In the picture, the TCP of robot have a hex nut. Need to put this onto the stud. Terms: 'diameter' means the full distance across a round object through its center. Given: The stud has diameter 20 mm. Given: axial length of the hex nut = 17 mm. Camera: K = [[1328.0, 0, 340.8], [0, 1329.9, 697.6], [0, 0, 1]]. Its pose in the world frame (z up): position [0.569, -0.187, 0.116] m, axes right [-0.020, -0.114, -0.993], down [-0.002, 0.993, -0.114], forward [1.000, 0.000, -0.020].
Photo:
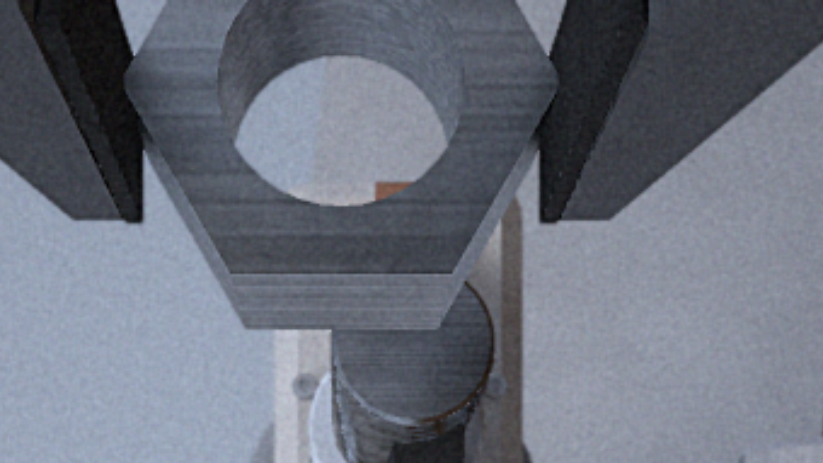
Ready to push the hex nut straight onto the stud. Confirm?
No. Shift the hex nut 9 mm to the right and 9 mm nearer to the camera. Then slide it straight on.
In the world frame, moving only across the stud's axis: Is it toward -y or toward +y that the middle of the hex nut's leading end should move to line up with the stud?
+y
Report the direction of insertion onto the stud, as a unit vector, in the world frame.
[1.00, 0.00, -0.02]
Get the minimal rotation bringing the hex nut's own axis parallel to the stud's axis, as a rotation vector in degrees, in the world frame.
[0, 0, 0]
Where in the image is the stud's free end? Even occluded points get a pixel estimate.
[414, 341]
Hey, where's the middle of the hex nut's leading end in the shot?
[341, 163]
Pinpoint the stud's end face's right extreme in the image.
[490, 348]
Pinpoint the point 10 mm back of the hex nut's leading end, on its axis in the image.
[341, 118]
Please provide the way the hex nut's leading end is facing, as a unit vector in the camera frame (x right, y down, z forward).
[0.00, 0.00, 1.00]
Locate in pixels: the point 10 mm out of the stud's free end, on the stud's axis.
[419, 317]
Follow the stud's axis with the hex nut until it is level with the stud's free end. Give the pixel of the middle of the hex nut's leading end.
[341, 259]
